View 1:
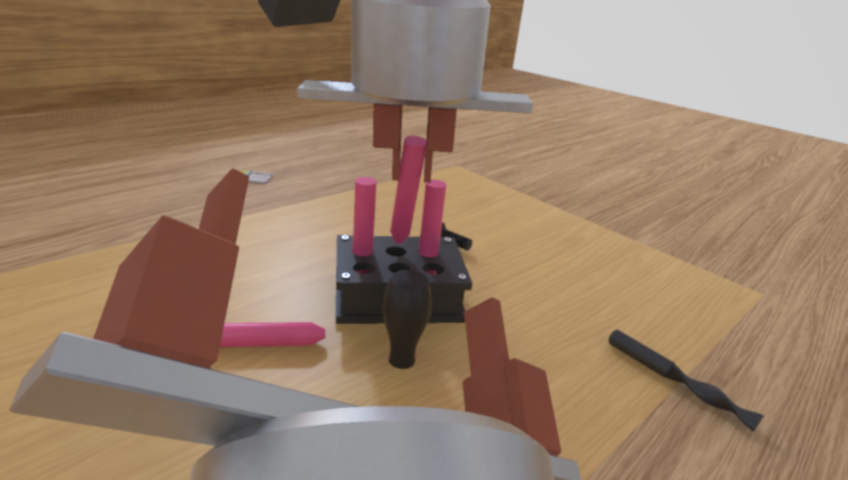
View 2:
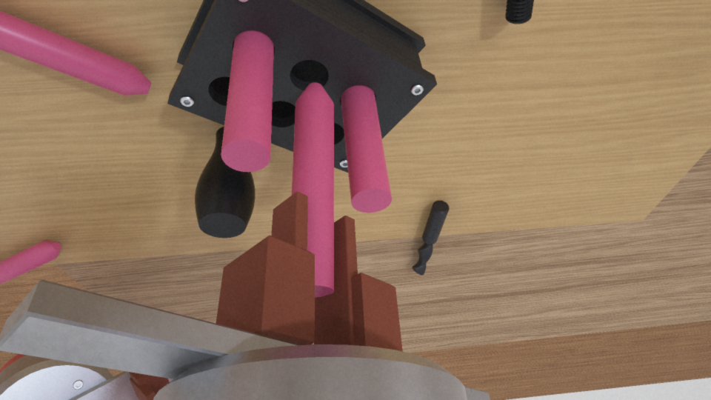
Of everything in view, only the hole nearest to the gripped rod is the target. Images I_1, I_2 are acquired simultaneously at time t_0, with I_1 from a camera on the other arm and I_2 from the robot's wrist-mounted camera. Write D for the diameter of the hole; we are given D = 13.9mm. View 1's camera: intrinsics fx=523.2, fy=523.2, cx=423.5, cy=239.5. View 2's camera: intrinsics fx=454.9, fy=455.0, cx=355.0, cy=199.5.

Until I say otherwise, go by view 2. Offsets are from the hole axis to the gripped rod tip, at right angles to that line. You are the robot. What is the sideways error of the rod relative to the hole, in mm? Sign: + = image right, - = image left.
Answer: +1.8 mm

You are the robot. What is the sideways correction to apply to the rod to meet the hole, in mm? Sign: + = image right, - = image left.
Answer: -1.8 mm

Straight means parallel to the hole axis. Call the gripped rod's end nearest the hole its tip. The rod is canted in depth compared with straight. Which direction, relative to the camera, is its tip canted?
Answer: Toward the camera

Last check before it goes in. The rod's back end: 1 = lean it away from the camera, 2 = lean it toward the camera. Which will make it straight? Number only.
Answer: 2

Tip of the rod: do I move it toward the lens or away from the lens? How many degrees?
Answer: Away from the lens, 10°

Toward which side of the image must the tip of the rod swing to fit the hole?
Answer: Left

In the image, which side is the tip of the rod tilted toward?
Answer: Right
